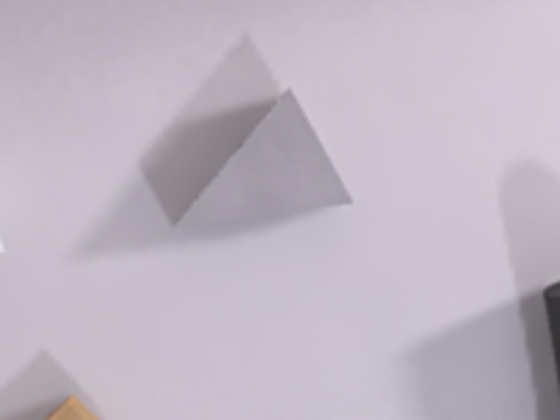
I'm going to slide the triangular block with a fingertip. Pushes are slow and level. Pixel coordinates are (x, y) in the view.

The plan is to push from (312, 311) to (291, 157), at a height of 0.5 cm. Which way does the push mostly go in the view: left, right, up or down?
up

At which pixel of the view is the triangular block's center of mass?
(269, 173)

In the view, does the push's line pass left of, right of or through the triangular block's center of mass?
Right of it

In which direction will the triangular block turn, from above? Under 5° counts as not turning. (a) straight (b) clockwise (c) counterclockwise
c
